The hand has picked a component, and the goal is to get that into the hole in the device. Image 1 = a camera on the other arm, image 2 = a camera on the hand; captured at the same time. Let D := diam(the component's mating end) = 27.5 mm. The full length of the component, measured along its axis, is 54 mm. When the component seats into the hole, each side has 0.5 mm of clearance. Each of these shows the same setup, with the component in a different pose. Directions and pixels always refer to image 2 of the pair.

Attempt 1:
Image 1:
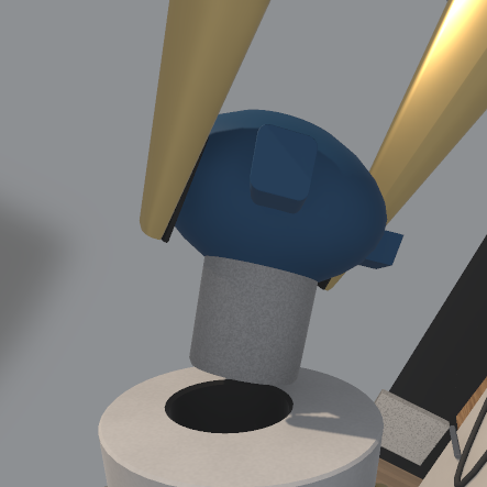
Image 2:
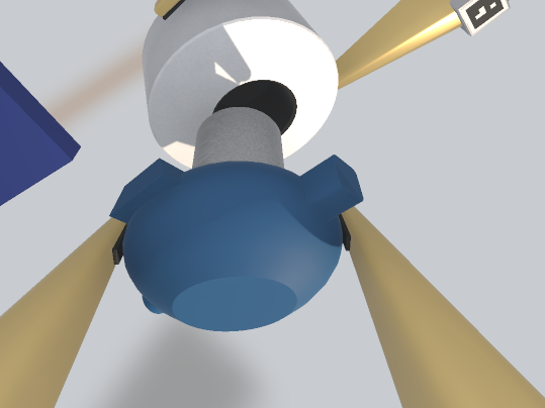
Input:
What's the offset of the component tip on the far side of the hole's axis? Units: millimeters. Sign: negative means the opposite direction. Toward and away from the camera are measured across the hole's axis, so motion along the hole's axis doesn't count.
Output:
0.8
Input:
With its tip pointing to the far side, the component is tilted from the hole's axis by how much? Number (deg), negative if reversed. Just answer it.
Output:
4
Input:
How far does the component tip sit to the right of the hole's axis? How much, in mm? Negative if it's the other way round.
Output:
-7.6
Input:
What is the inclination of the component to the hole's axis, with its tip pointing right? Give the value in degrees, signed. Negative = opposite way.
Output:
14

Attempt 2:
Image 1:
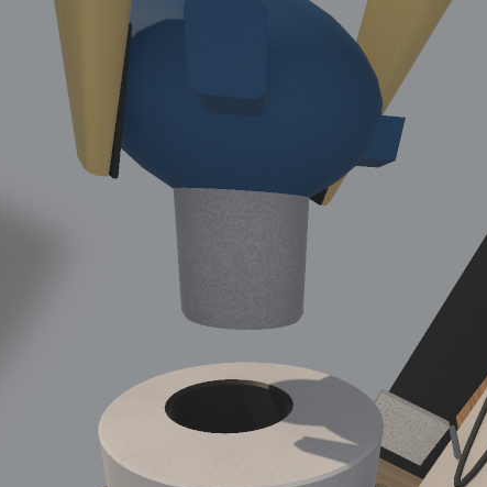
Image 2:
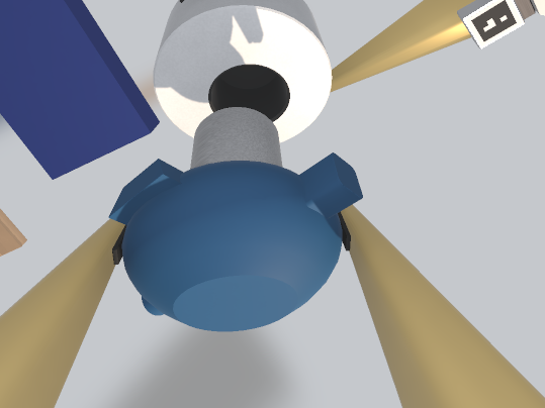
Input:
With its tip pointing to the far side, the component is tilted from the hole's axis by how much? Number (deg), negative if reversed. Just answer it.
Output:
0
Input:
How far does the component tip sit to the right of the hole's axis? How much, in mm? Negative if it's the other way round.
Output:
-4.8
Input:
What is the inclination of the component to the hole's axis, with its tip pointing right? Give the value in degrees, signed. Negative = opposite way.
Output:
0

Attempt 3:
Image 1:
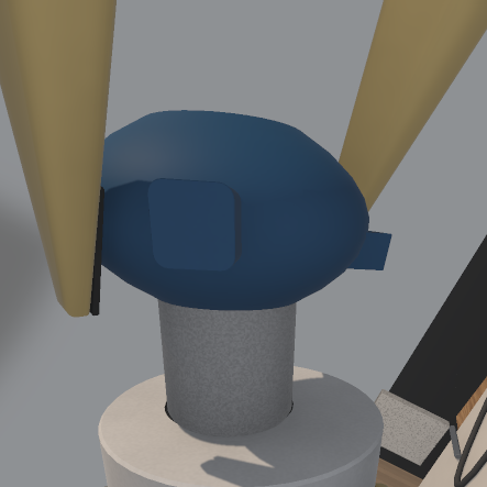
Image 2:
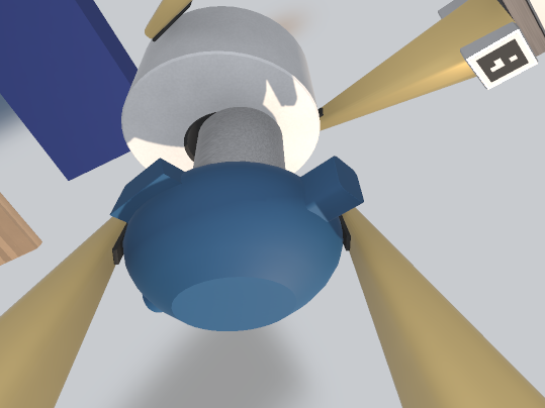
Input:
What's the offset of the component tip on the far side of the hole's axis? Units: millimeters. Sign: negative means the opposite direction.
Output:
-5.3
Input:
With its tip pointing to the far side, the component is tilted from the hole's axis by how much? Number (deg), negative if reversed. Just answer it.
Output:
0
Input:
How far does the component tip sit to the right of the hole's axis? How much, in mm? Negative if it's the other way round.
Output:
3.6
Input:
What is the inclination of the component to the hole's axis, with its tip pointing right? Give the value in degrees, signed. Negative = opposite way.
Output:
0

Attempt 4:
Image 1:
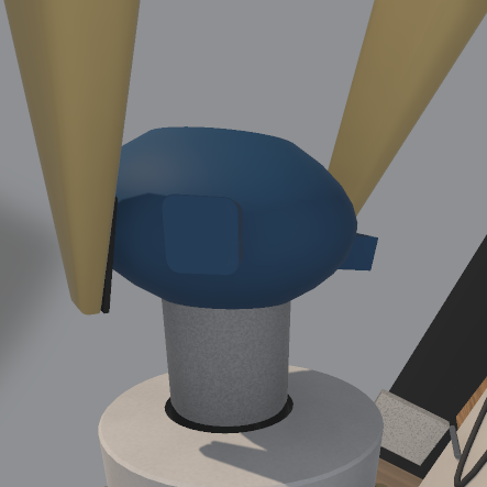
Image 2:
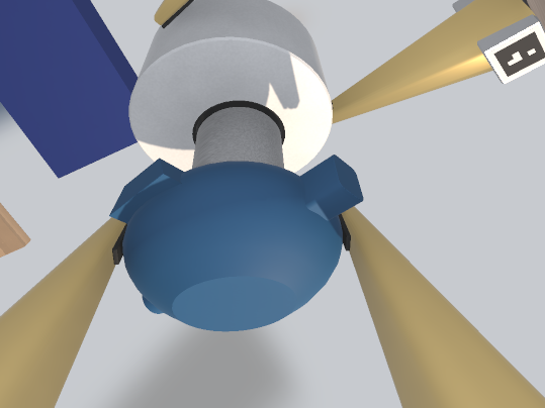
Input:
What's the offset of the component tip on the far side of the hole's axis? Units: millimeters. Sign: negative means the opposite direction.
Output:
0.0
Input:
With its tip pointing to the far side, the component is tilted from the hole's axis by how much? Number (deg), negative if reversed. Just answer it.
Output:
0
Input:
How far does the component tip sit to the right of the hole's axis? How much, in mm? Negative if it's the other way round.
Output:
0.0
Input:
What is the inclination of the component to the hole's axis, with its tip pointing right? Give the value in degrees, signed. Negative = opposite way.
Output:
0
